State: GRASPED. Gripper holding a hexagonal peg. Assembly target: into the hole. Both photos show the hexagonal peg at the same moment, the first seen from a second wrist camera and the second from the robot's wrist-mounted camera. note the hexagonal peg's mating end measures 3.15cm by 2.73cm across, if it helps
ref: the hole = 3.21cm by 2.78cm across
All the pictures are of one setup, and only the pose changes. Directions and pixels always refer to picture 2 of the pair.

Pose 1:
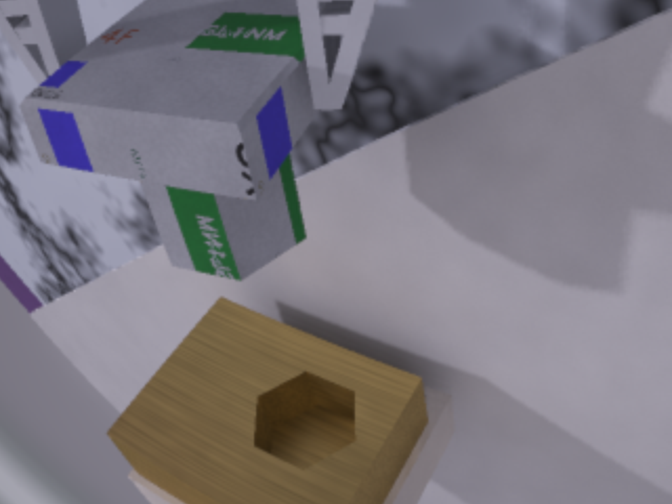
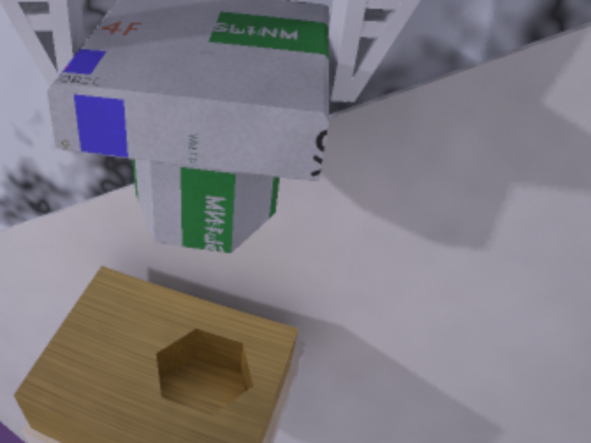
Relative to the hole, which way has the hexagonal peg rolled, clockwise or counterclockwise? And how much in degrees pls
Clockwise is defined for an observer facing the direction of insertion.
12 deg counterclockwise
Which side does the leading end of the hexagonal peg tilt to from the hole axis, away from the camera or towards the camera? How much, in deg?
1 deg towards
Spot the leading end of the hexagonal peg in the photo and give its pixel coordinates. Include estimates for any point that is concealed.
(204, 208)
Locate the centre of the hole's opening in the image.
(203, 369)
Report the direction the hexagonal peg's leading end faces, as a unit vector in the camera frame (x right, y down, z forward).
[-0.06, 0.81, 0.58]

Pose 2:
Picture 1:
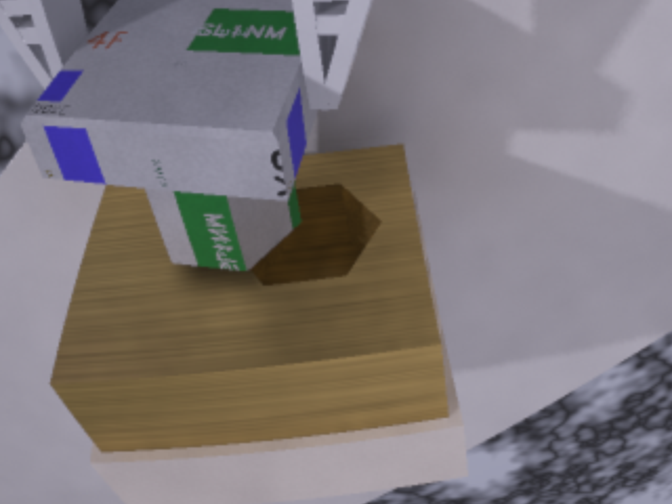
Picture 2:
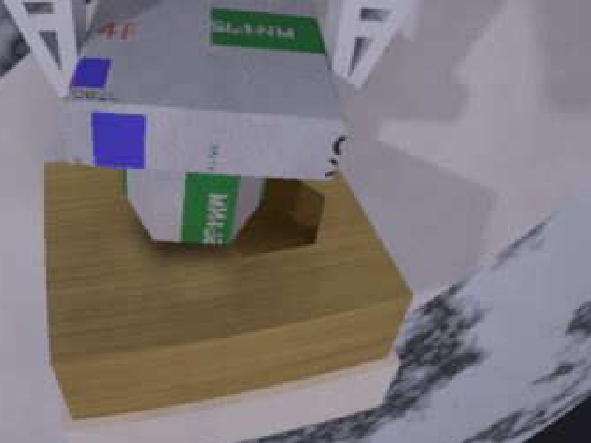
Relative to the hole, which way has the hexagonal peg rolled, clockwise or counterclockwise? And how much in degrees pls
13 deg clockwise
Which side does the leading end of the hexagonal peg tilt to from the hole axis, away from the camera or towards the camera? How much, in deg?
4 deg away
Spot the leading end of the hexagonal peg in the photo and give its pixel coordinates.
(192, 198)
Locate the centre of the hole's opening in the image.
(261, 207)
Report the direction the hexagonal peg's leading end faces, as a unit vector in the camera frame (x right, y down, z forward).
[-0.13, 0.76, 0.64]

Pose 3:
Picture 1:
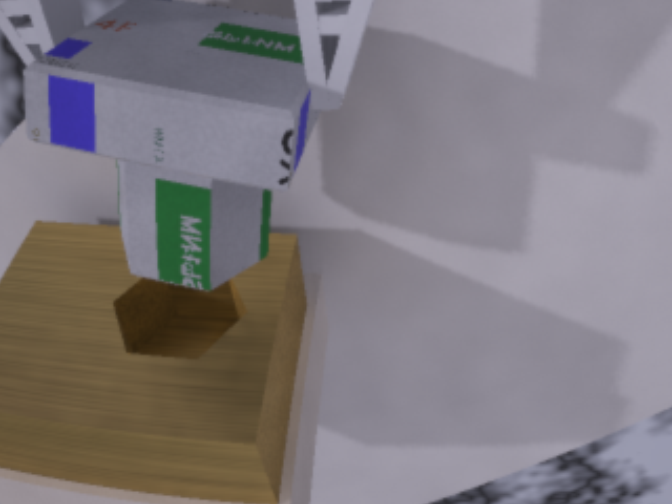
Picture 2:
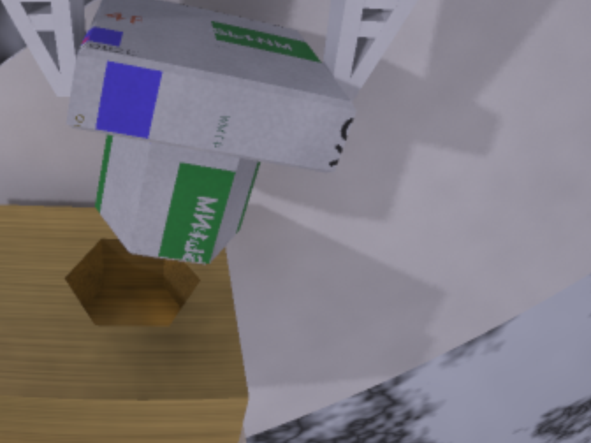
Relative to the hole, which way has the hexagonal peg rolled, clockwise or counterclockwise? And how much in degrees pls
2 deg clockwise
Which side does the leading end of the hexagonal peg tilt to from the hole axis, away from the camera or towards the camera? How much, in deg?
8 deg towards
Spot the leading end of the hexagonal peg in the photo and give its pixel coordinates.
(167, 223)
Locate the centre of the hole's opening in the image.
(132, 279)
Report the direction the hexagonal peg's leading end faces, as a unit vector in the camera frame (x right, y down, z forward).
[-0.25, 0.88, 0.40]

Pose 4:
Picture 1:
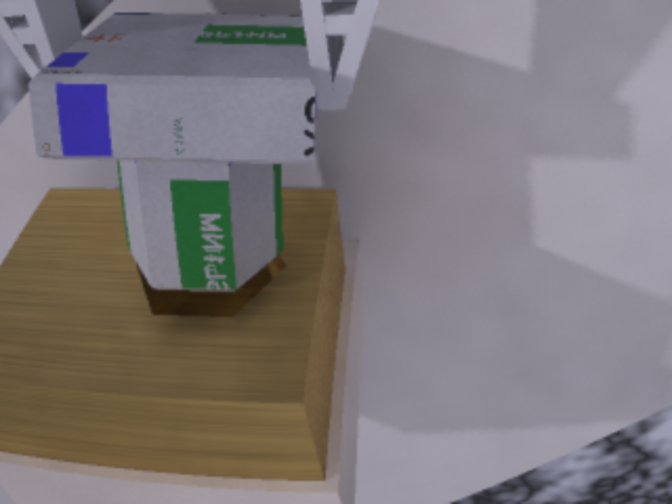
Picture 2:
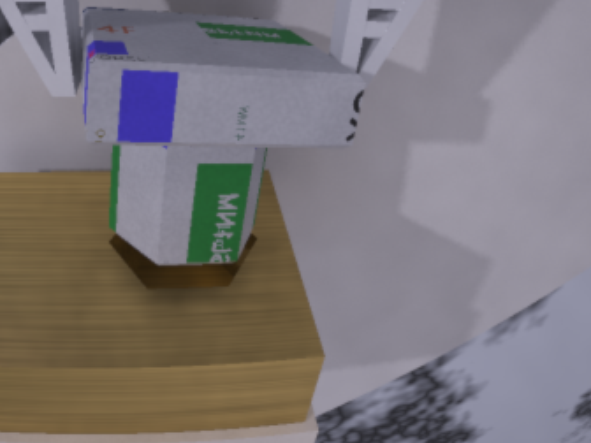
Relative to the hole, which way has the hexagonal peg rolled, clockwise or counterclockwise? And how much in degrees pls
7 deg counterclockwise
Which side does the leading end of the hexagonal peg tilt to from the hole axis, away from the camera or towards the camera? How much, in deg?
10 deg towards
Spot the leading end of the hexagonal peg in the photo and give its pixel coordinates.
(183, 230)
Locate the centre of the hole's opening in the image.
(183, 240)
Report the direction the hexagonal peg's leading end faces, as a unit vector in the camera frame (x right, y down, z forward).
[-0.14, 0.92, 0.36]

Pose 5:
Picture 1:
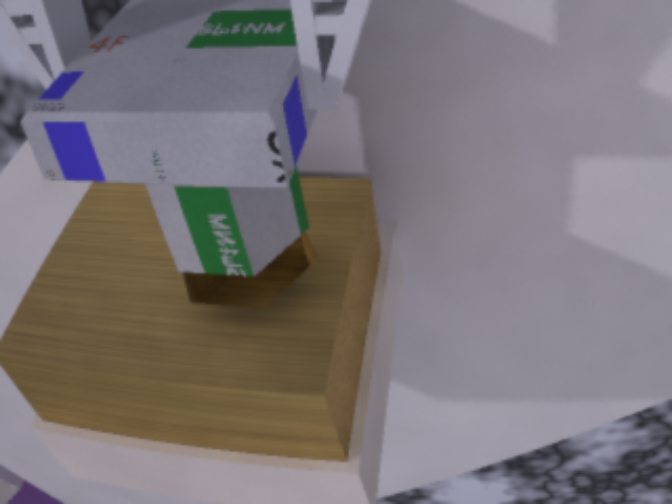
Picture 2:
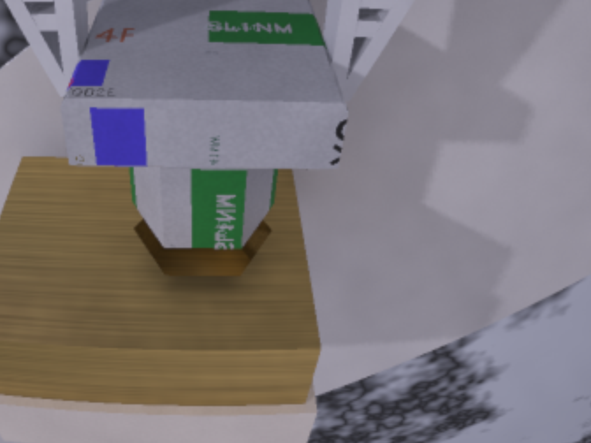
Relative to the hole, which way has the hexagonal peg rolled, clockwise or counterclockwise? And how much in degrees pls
0 deg
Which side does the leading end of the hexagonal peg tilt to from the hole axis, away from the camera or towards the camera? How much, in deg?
0 deg
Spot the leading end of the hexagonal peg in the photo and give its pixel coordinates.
(203, 206)
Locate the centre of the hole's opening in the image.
(202, 229)
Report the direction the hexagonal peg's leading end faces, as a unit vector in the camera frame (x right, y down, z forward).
[-0.06, 0.80, 0.59]
